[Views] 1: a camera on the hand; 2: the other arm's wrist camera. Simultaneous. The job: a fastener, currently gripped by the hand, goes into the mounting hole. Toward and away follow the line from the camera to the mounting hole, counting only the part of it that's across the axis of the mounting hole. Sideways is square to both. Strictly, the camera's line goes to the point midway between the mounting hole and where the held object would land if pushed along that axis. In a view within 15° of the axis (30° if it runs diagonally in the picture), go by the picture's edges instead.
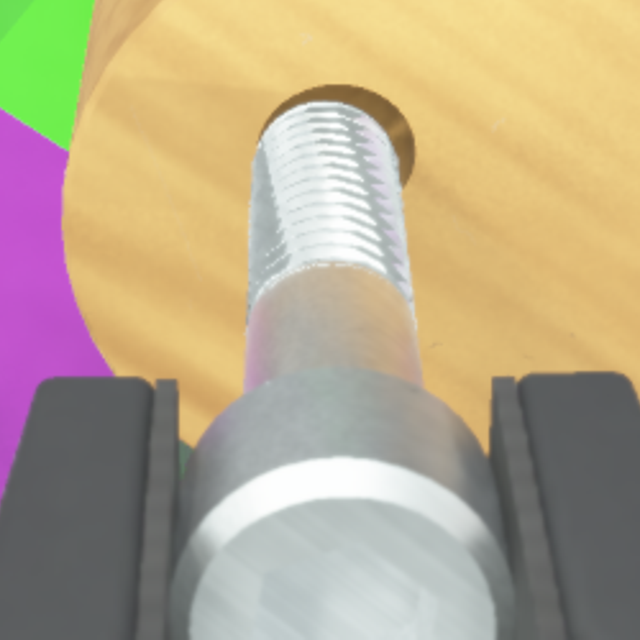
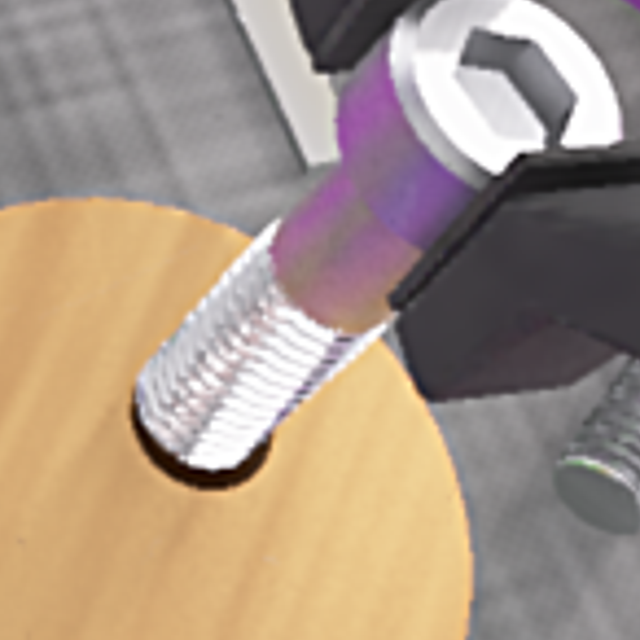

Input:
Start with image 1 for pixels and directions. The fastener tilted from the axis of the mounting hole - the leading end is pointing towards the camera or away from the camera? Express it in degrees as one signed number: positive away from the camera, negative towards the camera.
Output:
6.9
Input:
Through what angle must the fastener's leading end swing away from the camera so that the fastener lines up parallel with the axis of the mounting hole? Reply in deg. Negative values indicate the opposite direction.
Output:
-6.9
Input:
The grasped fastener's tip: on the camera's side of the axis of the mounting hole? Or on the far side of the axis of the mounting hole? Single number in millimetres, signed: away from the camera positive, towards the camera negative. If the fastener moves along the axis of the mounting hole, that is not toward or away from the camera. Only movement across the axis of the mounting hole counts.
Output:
0.4
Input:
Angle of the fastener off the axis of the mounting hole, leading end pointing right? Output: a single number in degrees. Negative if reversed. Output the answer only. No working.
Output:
0.7
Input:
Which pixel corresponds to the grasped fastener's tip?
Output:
[324, 164]
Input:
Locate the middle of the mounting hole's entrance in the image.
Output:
[336, 153]
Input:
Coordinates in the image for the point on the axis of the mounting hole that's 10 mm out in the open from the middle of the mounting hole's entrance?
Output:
[341, 228]
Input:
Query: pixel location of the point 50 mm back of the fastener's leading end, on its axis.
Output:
[341, 600]
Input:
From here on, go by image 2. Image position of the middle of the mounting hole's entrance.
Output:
[202, 420]
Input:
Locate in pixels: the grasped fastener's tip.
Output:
[197, 407]
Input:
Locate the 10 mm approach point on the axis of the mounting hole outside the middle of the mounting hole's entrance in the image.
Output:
[242, 372]
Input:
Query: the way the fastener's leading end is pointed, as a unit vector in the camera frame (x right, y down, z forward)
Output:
[-0.36, 0.51, 0.78]
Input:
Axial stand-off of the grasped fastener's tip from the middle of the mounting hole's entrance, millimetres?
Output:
0.8 mm
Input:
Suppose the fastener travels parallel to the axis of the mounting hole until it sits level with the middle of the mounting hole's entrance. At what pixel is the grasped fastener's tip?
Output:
[194, 411]
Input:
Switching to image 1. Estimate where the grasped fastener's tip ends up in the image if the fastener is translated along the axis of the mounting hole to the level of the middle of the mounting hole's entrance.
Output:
[324, 158]
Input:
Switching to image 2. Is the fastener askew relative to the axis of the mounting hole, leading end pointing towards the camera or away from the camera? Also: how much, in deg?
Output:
Towards, 6.1°
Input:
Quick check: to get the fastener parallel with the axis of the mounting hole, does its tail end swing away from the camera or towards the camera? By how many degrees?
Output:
Towards, 6.1°
